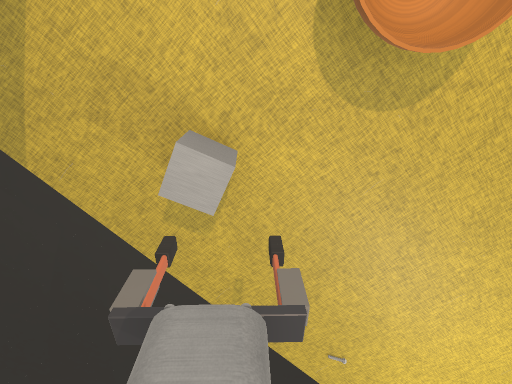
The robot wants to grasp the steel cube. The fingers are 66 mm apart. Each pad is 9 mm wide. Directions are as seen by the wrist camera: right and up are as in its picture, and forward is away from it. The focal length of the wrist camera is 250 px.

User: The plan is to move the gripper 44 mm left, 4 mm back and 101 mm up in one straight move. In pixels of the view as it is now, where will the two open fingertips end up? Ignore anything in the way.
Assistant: (113, 100) and (207, 101)

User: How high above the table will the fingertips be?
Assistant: 94 mm

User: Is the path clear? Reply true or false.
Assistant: true
